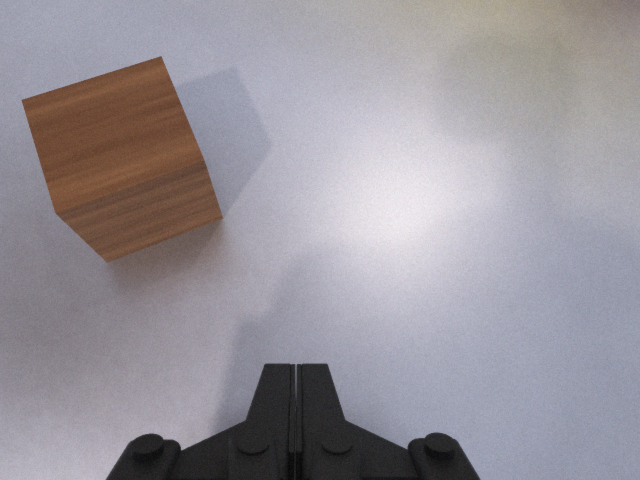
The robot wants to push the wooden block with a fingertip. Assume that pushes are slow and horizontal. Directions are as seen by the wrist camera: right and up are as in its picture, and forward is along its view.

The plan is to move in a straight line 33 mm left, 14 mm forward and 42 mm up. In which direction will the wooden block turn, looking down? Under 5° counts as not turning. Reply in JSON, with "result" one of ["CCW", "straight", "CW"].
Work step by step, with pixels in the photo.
The push goes from (295, 401) to (156, 202).
In the photo, it goes mostly up.
The center of mass is at (132, 165). Projected to the push's height, it's at (135, 170).
The push's line passes through the center of mass.
Pushing up, through the center of mass, slides it with almost no turn.
Answer: {"result": "straight"}

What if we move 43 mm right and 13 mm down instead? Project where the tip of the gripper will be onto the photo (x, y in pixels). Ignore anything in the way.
(509, 464)
